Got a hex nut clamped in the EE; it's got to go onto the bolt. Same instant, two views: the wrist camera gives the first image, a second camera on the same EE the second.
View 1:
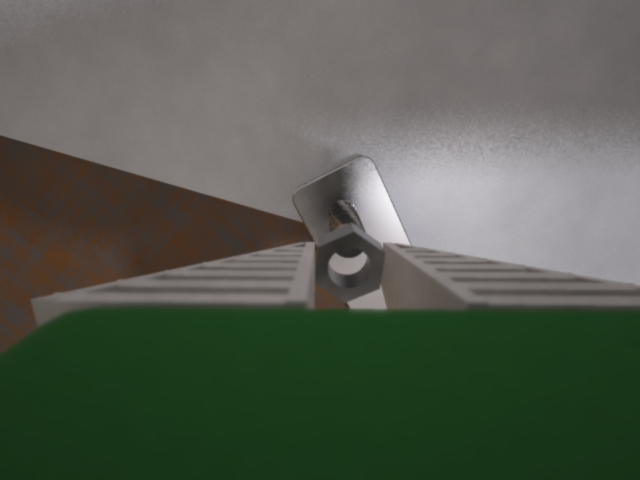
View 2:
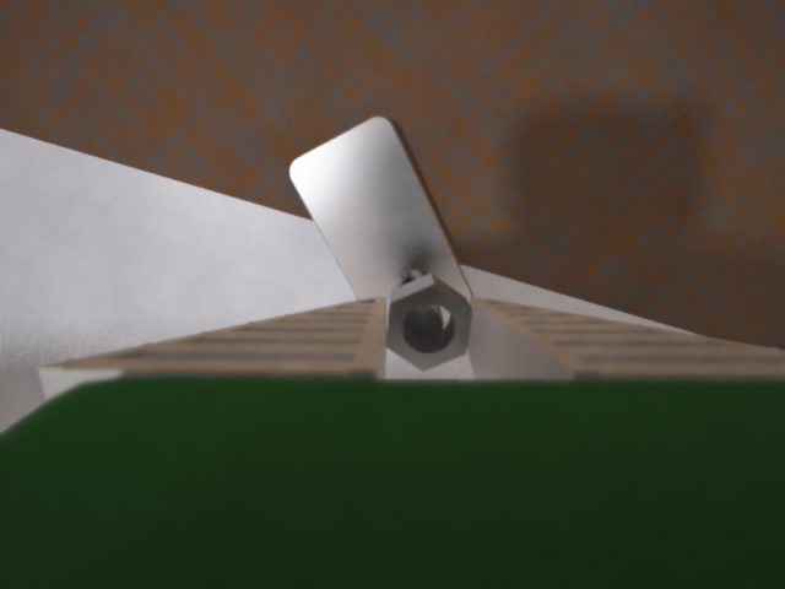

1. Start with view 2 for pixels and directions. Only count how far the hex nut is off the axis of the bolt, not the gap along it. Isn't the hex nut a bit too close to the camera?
Yes
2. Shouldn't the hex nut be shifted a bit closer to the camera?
No
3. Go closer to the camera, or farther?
Farther.
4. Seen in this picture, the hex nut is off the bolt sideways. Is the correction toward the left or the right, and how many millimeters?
Toward the left, 1.5 mm
